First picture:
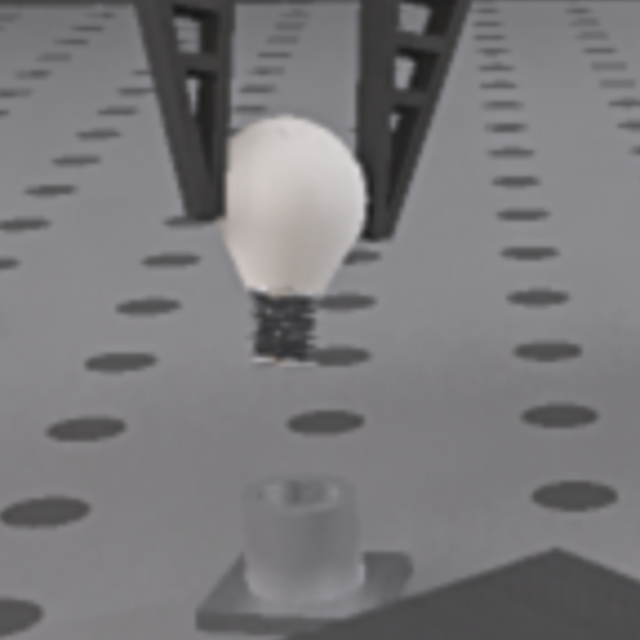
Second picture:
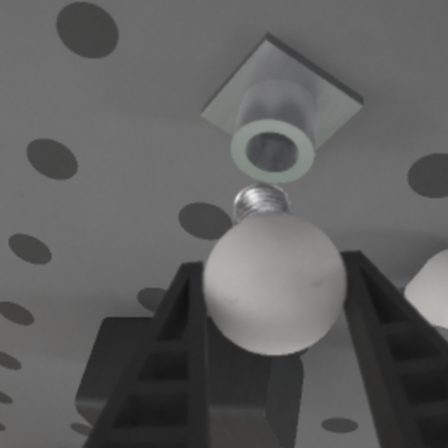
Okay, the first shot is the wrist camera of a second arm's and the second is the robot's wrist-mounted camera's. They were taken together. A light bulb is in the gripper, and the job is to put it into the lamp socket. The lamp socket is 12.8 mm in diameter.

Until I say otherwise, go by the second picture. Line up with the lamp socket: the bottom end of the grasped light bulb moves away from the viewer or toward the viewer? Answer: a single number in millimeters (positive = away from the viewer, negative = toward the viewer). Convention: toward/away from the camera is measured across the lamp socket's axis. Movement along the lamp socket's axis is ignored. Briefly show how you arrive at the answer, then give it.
The second picture: leading end at [261, 205], lamp socket at [272, 152]
The first picture: leading end at [281, 366], lamp socket at [298, 493]
Let g be the gap along the axis, d the offset away from the second picture's camera, and s the offset to the right in the second picture
s ≈ -0.2 mm
In the second picture it looks 11.2 mm out along the axis: 0.67 g + 0.74 d = 11.2
In the first picture it looks 20.8 mm out along the axis: 0.94 g - 0.33 d + 0.06 s = 20.8
Solving: g = 20.8 mm, d = -3.7 mm
Answer: 3.7

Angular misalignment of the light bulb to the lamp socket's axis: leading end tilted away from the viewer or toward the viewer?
Away

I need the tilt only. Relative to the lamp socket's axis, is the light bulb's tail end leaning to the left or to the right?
Right
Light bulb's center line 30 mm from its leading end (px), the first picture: [289, 178]
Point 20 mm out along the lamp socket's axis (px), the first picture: [288, 377]
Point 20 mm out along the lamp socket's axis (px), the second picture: [260, 214]
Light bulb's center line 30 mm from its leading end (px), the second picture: [276, 296]
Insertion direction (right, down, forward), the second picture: [0.17, -0.60, 0.78]
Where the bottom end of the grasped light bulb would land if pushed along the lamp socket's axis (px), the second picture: [273, 140]
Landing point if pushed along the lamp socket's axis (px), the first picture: [292, 486]

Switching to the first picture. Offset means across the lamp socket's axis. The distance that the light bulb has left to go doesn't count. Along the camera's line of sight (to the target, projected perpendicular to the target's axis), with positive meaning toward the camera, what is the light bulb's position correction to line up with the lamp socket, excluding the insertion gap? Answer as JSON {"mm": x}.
{"mm": 3.6}

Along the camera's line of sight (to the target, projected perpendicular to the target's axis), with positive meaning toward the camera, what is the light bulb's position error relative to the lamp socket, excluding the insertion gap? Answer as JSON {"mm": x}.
{"mm": -3.6}

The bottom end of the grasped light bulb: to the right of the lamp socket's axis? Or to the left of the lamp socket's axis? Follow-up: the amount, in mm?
Left, 0.9 mm

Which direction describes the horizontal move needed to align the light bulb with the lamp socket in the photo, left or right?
Right
